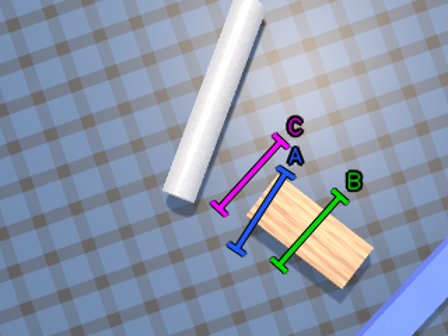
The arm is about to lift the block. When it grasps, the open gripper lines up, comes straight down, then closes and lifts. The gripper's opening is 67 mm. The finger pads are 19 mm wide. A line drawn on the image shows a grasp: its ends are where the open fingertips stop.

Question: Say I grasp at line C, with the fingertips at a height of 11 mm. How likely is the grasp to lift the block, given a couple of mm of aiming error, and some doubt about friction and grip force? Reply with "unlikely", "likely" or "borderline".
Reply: unlikely
